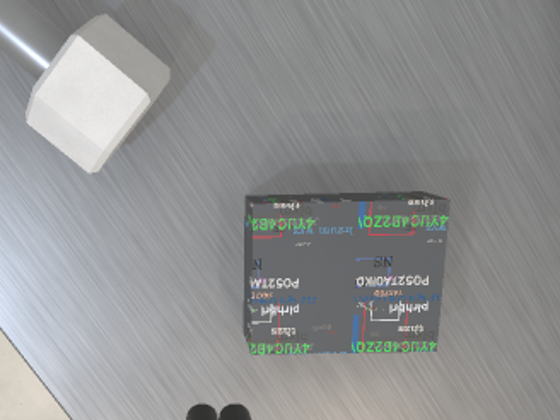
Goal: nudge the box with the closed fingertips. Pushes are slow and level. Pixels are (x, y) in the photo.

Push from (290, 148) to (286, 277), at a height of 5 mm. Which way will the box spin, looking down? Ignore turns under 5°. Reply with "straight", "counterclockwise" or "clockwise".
counterclockwise
